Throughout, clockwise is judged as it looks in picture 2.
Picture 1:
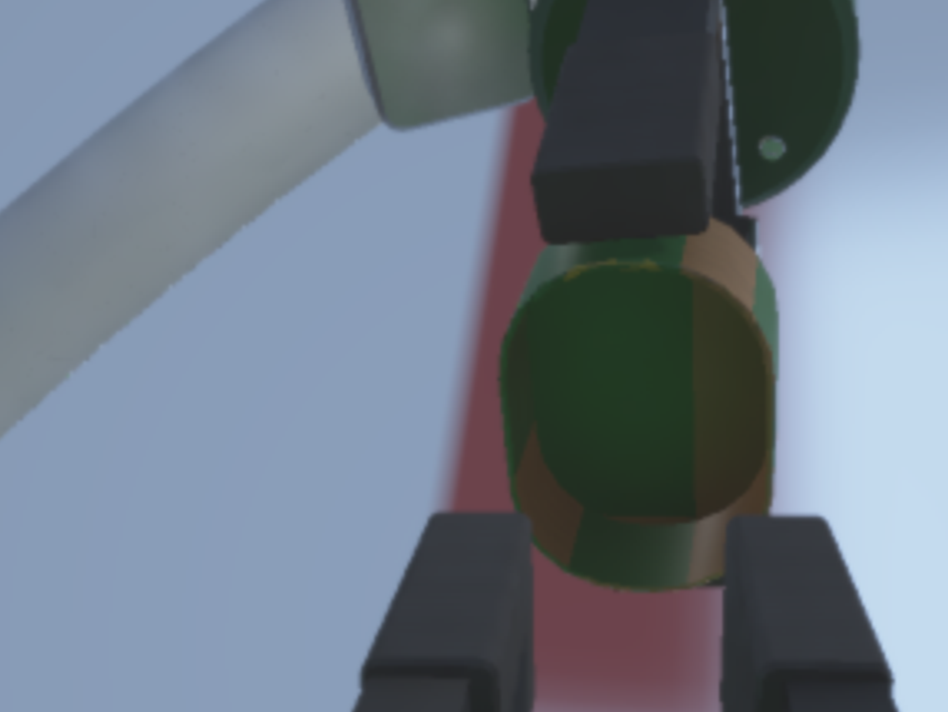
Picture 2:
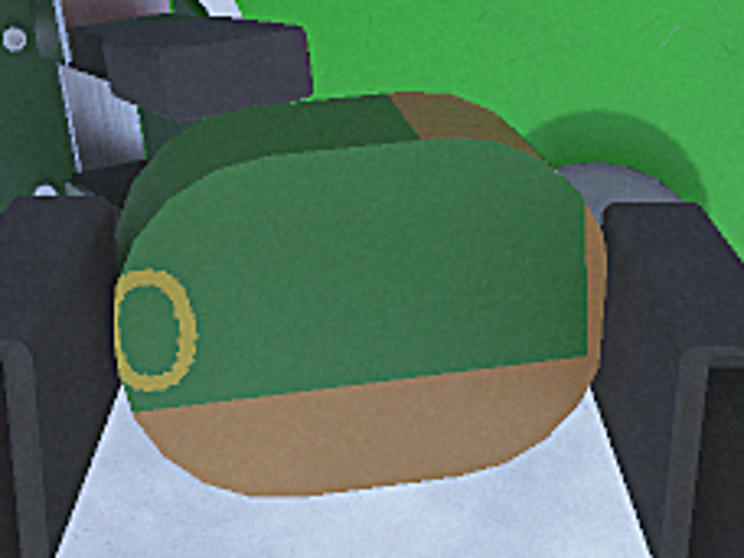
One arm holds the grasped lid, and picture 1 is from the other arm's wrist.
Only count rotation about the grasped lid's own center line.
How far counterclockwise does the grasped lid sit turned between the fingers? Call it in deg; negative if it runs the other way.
4
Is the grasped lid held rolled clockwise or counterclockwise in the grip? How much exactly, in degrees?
counterclockwise, 4°
